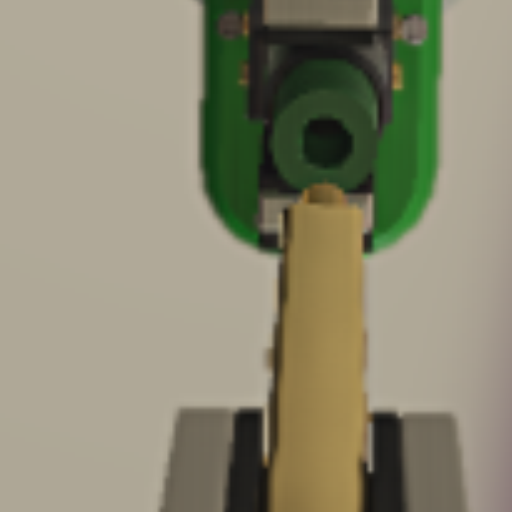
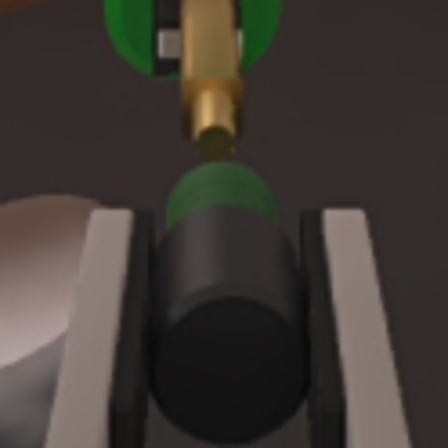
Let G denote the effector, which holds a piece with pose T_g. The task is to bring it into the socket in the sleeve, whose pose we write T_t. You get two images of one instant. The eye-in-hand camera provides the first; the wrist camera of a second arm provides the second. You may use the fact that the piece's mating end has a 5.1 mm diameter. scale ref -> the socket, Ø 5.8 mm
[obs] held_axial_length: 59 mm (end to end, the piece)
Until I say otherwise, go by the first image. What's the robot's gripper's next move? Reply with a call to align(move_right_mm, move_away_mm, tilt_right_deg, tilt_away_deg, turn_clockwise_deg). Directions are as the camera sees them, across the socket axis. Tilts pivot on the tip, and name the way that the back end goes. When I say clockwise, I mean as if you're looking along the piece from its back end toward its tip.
align(0.0, -0.2, 0, 0, 0)
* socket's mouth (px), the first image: x=325, y=143
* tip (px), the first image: x=323, y=206
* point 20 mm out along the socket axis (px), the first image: x=323, y=225
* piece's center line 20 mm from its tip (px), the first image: x=320, y=304
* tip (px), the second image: x=215, y=144
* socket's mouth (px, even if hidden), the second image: x=221, y=216
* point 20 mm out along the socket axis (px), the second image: x=215, y=124
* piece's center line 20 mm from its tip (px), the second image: x=210, y=69
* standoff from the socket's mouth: 15 mm
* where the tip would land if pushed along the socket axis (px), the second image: x=219, y=216
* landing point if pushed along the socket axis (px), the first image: x=325, y=145
